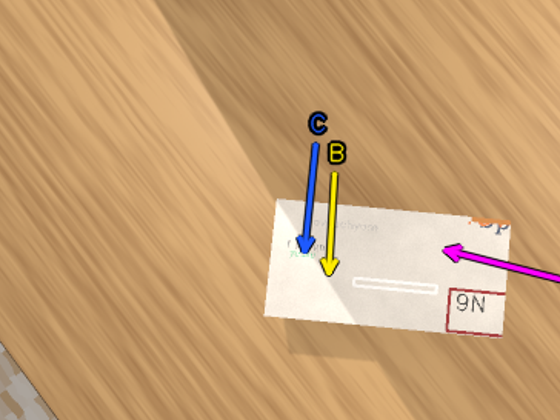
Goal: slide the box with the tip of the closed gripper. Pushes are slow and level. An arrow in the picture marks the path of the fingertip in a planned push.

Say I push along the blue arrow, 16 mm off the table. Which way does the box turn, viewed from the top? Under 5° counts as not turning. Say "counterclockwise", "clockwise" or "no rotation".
counterclockwise
